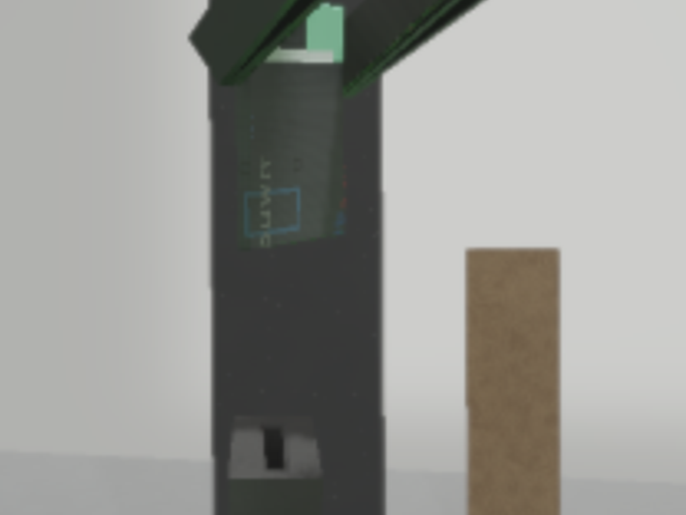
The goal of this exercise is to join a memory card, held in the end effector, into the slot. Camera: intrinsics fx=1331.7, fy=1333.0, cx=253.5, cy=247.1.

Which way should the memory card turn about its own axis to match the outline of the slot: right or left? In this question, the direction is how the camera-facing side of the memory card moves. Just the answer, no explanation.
right
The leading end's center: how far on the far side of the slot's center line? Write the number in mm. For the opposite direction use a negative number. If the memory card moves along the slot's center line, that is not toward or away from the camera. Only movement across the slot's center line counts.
2.0
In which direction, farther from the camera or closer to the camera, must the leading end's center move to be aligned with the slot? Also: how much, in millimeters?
closer, 2.0 mm
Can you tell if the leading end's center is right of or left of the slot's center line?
right
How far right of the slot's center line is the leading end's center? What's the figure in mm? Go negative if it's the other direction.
2.7
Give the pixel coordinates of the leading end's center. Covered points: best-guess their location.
(293, 241)
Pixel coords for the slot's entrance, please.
(274, 444)
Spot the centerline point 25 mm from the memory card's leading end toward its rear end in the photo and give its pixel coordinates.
(292, 55)
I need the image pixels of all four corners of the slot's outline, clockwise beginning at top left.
(264, 423), (282, 423), (285, 468), (264, 468)
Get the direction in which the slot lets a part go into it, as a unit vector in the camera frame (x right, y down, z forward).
[0.00, 0.99, 0.10]
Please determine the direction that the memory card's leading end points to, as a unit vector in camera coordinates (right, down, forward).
[0.01, 0.99, 0.10]
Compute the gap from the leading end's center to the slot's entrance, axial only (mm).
27.6 mm
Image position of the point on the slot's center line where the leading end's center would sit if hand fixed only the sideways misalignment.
(273, 242)
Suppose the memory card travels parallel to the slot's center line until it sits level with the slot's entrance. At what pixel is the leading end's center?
(293, 440)
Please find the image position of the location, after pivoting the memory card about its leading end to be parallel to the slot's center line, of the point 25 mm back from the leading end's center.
(293, 55)
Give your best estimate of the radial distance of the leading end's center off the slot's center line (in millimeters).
3.4 mm
